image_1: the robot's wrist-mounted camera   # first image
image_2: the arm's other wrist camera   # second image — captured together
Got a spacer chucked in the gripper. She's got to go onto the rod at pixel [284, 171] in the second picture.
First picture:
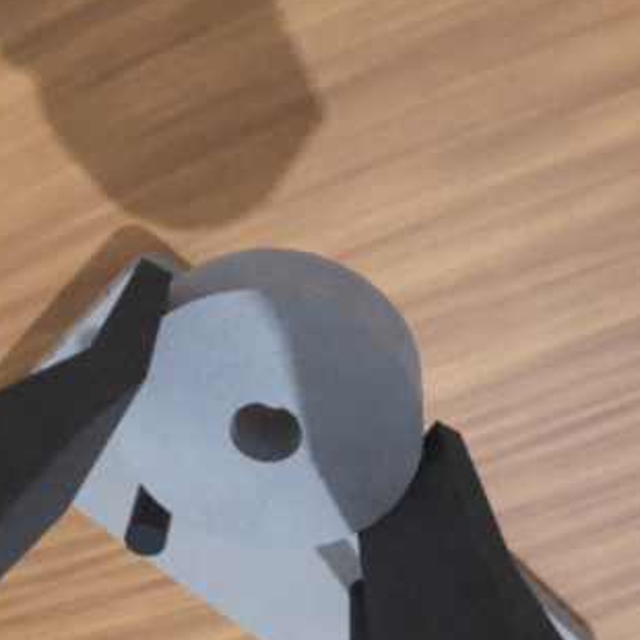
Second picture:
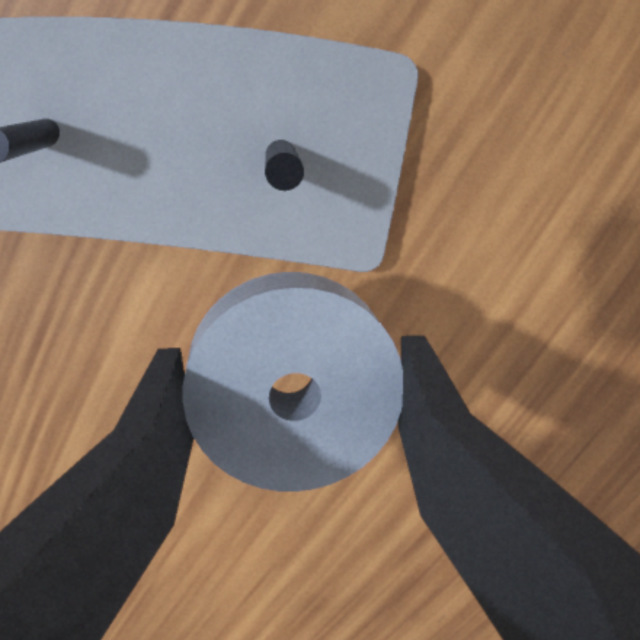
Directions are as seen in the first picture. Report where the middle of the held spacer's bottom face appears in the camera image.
(277, 379)
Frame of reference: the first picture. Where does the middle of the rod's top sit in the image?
(145, 540)
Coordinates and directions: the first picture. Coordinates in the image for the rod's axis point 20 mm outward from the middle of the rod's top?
(124, 621)
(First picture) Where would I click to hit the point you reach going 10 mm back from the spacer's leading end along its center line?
(268, 417)
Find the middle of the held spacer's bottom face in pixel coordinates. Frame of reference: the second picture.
(289, 370)
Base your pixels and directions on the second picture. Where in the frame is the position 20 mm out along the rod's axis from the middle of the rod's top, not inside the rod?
(287, 187)
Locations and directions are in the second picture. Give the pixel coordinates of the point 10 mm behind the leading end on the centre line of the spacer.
(293, 389)
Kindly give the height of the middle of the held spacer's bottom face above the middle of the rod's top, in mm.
2 mm
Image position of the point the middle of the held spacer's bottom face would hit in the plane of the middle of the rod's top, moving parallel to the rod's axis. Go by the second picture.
(289, 366)
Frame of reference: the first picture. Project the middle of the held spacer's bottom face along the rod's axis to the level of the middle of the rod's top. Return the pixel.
(278, 373)
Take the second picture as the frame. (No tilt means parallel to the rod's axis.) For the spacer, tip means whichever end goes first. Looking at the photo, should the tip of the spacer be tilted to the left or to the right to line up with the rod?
To the right.
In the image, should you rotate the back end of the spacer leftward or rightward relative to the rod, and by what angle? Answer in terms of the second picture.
Leftward, 3°
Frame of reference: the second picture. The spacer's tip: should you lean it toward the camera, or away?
toward
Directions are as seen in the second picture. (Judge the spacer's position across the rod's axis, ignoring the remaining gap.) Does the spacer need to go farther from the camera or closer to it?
Closer to the camera, by 42 mm.
